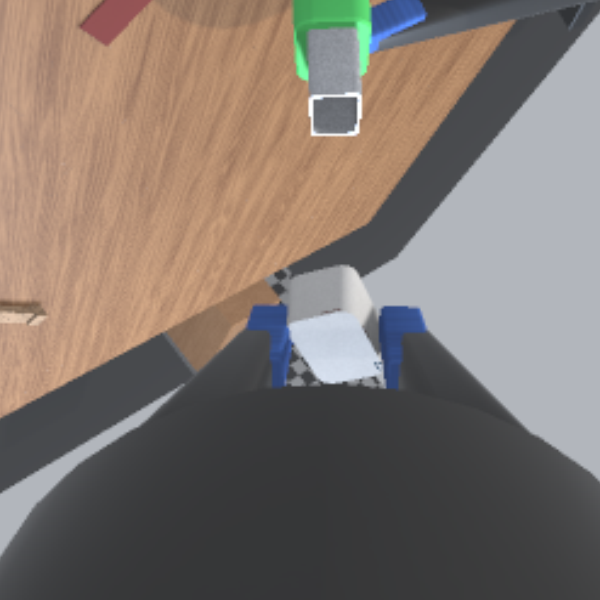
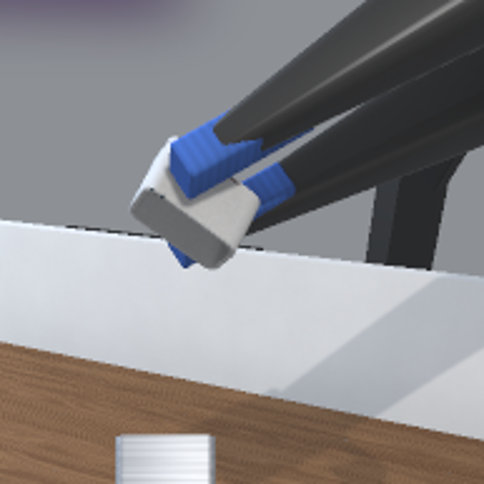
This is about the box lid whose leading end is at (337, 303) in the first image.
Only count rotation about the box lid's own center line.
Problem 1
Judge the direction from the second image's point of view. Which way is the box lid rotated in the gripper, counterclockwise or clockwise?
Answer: Clockwise

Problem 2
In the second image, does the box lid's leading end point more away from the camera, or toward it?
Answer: Toward
